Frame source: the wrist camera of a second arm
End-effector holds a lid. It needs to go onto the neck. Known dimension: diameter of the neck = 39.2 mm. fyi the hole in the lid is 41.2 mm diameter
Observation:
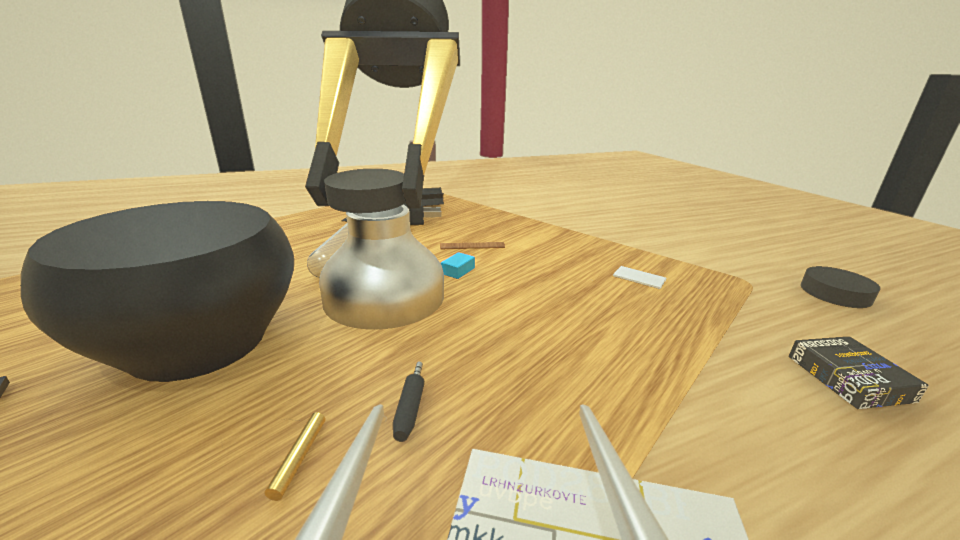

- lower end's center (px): (368, 200)
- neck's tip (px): (378, 209)
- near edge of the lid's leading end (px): (369, 213)
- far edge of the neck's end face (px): (377, 201)
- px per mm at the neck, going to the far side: 0.5
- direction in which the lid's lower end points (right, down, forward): [-0.01, 0.89, 0.46]
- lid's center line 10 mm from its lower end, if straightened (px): (367, 182)
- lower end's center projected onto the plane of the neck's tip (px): (370, 222)
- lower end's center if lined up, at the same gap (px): (376, 188)
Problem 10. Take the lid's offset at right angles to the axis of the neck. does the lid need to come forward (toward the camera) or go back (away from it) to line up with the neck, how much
back, 25.0 mm
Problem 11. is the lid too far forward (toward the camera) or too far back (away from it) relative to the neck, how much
too far forward, 25.0 mm
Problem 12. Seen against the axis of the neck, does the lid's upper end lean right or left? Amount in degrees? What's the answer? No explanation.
left, 1°
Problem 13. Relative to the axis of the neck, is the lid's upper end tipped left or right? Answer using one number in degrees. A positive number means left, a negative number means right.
1
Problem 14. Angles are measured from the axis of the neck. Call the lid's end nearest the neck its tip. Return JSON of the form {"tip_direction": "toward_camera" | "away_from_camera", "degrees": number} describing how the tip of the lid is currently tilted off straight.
{"tip_direction": "away_from_camera", "degrees": 2}
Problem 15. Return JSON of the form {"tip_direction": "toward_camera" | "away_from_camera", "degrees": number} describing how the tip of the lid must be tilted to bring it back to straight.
{"tip_direction": "toward_camera", "degrees": 2}
